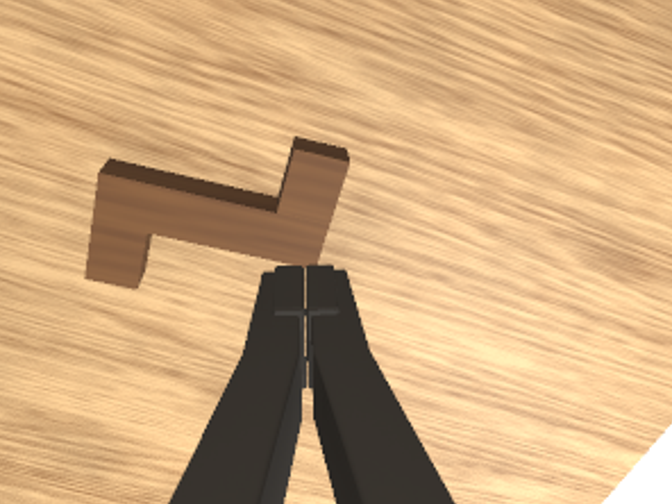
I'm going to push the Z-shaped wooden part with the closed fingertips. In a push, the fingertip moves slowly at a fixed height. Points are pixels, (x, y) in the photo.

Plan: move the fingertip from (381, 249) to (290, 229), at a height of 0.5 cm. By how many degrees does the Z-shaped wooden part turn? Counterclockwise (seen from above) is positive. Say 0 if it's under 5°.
0
